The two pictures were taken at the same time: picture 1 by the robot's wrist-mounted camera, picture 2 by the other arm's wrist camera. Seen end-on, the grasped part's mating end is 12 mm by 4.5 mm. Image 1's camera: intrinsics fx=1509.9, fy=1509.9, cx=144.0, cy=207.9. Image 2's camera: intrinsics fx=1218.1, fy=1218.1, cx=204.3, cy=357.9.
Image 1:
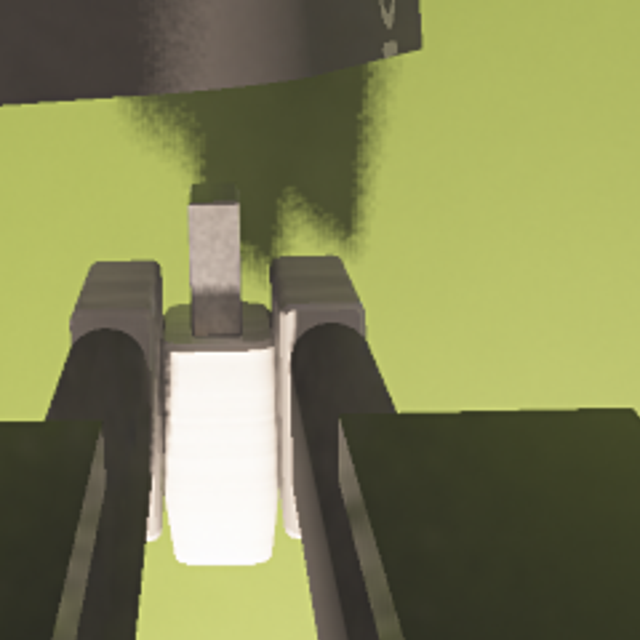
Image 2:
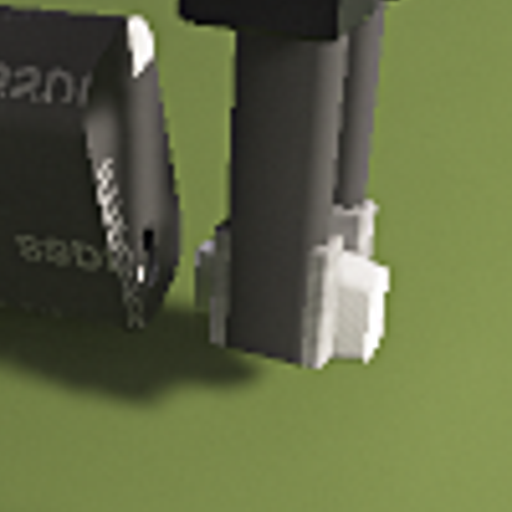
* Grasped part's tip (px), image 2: (199, 275)
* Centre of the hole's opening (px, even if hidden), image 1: (248, 64)
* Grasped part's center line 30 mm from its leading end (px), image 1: (222, 510)
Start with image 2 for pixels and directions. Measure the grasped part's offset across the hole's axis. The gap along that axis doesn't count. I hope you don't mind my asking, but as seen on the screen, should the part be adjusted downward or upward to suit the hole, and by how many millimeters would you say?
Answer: Upward, 2 mm
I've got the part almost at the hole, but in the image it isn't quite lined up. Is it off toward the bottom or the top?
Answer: bottom
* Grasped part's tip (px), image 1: (213, 192)
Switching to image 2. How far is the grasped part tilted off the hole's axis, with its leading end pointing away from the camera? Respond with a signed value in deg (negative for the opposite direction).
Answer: +2
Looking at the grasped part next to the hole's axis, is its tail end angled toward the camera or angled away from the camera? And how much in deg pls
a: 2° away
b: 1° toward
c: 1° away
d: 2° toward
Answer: d
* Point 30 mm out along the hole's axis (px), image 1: (275, 393)
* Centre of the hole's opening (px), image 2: (150, 255)
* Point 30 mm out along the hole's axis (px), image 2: (309, 280)
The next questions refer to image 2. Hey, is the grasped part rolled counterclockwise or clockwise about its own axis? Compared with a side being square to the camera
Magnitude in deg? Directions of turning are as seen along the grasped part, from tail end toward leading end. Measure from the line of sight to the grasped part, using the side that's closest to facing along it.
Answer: Unclear from this view: somewhere between 13° counterclockwise and 48° counterclockwise. I'd look again from closer, or from another side.
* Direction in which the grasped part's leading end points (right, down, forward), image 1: [-0.04, -0.99, -0.16]
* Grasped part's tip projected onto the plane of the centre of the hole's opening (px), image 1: (202, 68)
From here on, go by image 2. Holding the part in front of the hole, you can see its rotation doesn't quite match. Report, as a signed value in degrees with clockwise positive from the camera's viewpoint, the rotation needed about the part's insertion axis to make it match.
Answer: -18 degrees
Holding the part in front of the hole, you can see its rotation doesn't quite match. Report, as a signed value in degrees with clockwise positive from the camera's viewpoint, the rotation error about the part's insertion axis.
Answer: +18 degrees
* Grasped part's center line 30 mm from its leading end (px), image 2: (363, 312)
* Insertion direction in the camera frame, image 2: [-0.93, -0.17, 0.32]
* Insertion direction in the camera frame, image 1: [-0.09, -0.99, -0.12]
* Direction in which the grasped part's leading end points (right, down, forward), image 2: [-0.91, -0.23, 0.35]
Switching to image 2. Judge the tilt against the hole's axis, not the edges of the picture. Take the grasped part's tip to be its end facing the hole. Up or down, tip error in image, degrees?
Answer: Up 3°
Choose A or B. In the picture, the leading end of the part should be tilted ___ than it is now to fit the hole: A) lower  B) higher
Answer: A
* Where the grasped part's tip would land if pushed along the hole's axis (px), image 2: (141, 265)
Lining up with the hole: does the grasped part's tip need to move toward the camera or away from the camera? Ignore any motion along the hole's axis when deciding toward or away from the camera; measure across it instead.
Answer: Away
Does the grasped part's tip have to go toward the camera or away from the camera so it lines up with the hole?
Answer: Away
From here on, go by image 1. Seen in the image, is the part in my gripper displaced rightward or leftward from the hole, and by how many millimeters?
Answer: Leftward, 4 mm
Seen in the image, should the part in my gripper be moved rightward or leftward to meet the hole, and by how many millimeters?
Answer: Rightward, 4 mm
